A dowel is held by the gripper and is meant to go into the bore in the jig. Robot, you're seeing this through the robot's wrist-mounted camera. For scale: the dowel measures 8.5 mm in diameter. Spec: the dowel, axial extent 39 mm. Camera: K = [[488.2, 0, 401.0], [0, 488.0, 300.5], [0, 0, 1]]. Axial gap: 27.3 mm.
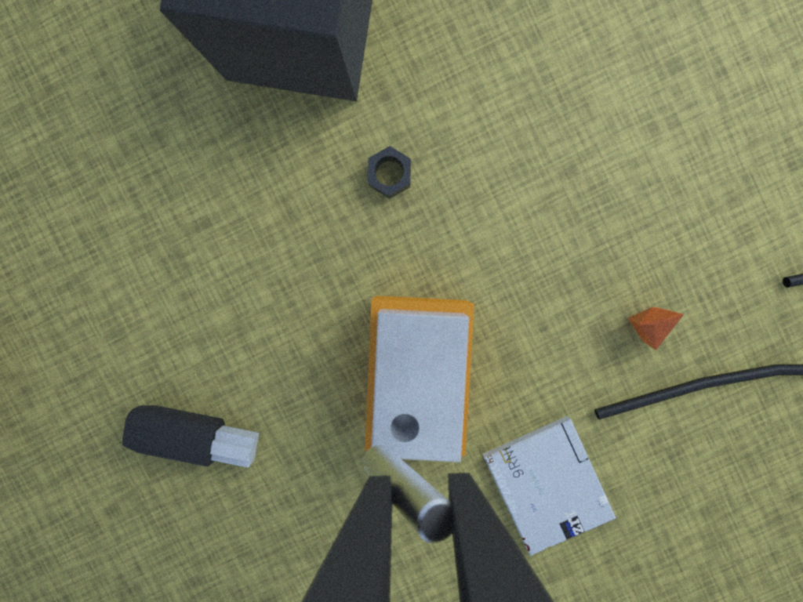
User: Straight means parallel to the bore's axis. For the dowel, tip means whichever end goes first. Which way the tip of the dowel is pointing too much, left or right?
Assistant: It points too much to the left.

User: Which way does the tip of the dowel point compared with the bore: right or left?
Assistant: Left

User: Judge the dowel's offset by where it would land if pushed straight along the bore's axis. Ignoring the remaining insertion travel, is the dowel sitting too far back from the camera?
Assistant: Yes.

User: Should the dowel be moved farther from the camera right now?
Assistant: No

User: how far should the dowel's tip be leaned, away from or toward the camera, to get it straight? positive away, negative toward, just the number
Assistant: -6°

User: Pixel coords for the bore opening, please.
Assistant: (404, 428)

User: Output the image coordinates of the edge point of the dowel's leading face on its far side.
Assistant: (376, 473)

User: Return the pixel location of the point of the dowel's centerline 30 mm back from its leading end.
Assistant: (420, 504)

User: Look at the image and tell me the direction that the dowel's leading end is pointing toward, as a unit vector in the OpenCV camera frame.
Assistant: [-0.35, 0.00, 0.94]

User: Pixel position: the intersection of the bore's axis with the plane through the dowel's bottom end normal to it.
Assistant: (403, 460)

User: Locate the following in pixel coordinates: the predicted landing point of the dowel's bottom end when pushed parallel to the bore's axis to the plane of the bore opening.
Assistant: (383, 427)
